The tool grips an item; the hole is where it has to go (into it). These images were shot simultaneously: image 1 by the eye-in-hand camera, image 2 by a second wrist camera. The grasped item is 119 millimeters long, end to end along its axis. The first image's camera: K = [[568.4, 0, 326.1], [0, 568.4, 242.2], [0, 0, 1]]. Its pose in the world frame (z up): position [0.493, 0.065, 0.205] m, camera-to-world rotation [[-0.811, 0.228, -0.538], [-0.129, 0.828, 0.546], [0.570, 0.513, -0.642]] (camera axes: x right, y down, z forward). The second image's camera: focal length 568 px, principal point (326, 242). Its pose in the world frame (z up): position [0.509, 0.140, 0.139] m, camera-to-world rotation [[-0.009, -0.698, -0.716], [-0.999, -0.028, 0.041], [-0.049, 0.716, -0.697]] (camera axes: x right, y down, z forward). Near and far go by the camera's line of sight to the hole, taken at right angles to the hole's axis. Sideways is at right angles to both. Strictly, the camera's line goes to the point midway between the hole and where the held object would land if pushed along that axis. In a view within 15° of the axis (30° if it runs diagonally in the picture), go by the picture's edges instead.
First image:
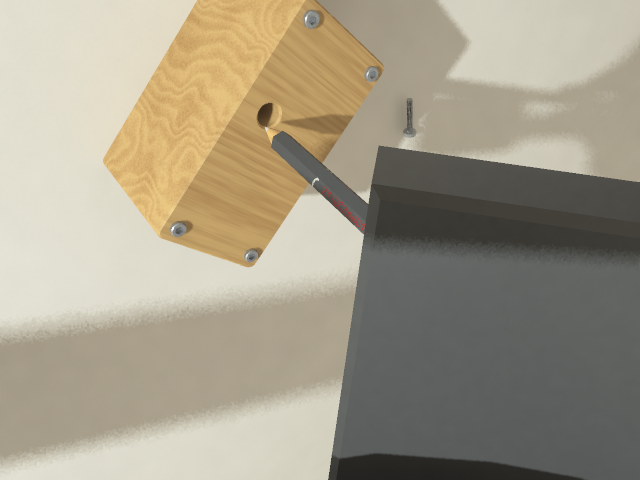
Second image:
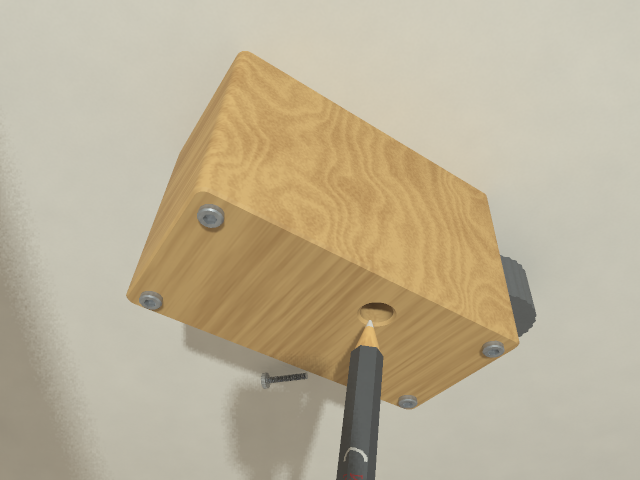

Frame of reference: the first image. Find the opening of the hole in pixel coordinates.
(269, 115)

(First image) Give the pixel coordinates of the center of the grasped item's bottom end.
(266, 127)

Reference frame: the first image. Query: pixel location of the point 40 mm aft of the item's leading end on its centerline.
(339, 194)

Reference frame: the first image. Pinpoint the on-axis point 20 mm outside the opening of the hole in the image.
(303, 140)

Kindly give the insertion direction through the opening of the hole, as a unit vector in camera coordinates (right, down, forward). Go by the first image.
[-0.57, -0.51, 0.64]

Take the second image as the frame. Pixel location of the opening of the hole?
(376, 314)

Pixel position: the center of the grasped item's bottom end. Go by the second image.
(370, 320)

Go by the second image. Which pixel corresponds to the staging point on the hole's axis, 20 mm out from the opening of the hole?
(377, 389)

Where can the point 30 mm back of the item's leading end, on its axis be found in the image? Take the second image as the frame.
(358, 446)

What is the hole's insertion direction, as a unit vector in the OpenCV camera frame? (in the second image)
[0.05, -0.72, 0.70]

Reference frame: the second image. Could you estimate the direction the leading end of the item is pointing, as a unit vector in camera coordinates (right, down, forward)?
[0.13, -0.71, 0.69]

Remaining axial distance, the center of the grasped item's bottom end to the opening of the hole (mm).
4.8 mm

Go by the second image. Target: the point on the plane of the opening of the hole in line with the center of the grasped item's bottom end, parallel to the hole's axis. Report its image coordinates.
(370, 304)

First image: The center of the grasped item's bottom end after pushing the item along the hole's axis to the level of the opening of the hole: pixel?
(258, 122)

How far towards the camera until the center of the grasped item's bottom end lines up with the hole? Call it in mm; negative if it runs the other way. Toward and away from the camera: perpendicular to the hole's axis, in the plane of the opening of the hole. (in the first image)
-2.0

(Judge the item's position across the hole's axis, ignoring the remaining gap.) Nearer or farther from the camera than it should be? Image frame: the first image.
nearer

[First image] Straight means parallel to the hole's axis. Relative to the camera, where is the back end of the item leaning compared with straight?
Away from the camera

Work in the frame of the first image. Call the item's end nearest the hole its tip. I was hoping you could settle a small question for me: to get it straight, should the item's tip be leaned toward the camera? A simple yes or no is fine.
No

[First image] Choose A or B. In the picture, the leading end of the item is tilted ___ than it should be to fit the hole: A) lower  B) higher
B

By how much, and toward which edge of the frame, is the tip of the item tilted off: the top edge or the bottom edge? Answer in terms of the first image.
3.4° toward the top edge

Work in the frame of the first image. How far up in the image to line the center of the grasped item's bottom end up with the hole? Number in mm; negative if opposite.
+3.7

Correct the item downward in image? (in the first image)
No

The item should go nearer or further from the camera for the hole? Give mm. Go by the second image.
Further, 4.0 mm.

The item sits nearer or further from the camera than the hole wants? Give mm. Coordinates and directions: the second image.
Nearer, 4.0 mm.
